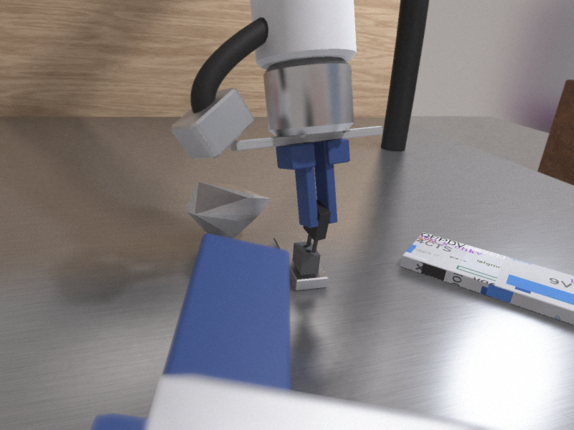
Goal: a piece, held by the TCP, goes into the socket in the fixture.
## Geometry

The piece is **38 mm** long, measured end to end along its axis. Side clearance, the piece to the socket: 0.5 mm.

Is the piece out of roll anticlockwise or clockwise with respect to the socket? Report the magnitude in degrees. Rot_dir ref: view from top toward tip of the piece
Hard to tell from this view: somewhere between 9 deg anticlockwise and 40 deg anticlockwise. I'd look again from closer, or from another side.
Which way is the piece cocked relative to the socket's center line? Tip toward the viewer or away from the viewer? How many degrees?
Away, 10 deg
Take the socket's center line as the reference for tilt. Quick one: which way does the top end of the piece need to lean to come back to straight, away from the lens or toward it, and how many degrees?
Away from the lens, 10°
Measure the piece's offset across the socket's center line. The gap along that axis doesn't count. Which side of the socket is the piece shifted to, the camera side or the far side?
The camera side, 6.0 mm.
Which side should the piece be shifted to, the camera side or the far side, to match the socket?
The far side, 6.0 mm.
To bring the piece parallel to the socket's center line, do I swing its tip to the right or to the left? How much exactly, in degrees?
Right, 4 deg
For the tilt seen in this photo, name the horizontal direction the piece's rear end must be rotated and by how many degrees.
Left, 4°
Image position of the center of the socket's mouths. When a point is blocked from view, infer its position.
(306, 248)
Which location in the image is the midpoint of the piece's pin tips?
(311, 248)
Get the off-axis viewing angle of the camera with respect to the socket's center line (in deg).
62 deg
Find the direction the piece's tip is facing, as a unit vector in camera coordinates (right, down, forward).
[-0.12, 0.82, 0.56]
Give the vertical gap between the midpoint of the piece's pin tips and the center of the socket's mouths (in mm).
3.4 mm
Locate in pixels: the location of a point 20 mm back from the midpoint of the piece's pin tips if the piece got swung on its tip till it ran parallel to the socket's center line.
(313, 224)
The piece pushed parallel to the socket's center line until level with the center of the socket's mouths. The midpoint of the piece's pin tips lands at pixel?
(310, 252)
